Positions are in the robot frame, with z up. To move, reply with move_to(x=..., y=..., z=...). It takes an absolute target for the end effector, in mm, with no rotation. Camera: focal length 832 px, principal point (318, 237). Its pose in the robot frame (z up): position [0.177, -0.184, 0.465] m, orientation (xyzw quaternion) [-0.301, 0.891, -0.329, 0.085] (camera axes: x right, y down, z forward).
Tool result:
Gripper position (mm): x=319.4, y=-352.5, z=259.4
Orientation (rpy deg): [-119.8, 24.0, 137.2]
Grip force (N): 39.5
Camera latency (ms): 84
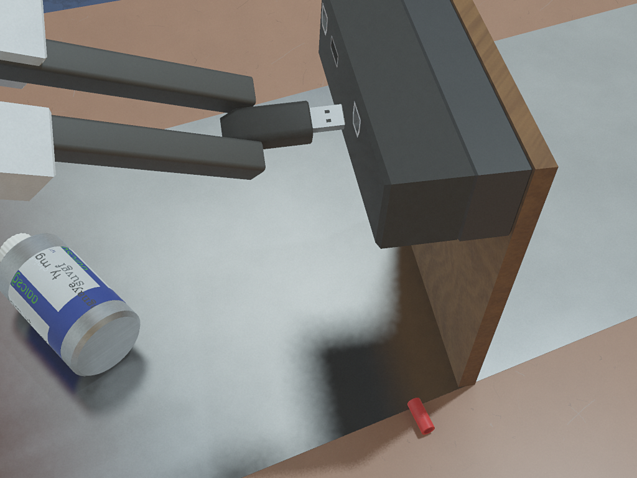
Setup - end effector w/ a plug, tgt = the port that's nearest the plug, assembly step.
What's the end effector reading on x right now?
319.4 mm
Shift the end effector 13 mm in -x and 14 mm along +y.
move_to(x=306.4, y=-338.5, z=259.4)
